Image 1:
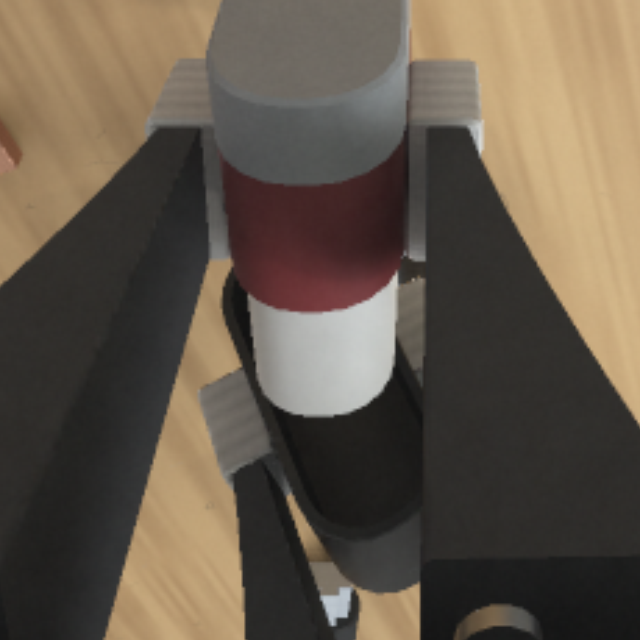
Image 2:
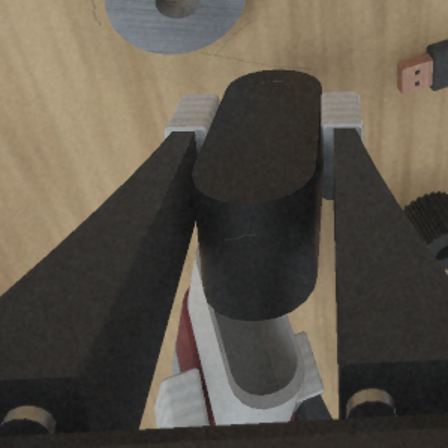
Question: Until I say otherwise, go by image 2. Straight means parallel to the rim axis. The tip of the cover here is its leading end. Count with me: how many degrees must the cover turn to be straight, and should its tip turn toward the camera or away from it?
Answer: 8 degrees, away from the camera.

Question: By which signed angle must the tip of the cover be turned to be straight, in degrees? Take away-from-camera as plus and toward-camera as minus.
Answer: +8°

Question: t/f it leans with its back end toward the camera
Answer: false

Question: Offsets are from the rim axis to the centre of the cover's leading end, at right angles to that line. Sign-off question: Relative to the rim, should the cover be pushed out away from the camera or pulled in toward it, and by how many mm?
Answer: In toward the camera, 4 mm

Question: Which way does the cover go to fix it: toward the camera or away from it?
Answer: Toward the camera, 4 mm.

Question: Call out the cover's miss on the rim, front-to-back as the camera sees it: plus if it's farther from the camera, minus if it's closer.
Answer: +4 mm

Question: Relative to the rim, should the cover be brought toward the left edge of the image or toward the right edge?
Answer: It should be brought toward the left edge.

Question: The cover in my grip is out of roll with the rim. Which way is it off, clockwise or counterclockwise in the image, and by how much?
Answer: Clockwise, by 27°.

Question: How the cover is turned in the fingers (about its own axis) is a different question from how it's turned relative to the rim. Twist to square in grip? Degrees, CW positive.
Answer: -2°

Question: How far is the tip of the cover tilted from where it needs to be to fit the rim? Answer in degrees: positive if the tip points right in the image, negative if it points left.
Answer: +13°

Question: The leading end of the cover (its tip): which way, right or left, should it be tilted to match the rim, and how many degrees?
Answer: Left, 13°
